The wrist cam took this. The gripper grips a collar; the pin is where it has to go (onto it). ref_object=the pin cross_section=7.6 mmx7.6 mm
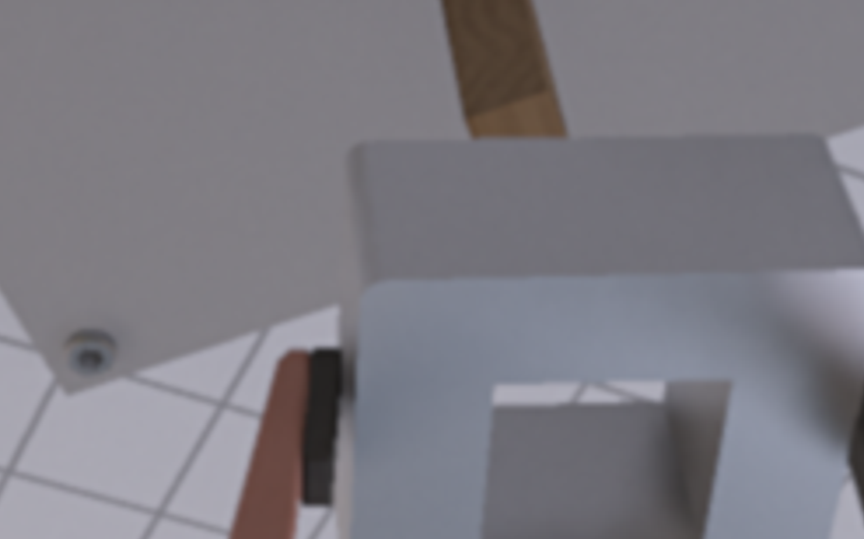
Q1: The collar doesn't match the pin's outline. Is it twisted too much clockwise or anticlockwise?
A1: clockwise
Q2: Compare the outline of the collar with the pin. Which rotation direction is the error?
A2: Clockwise
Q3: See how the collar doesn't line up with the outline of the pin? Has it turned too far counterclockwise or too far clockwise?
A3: clockwise
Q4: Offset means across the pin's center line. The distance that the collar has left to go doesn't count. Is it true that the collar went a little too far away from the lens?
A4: No
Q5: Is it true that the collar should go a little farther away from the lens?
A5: Yes
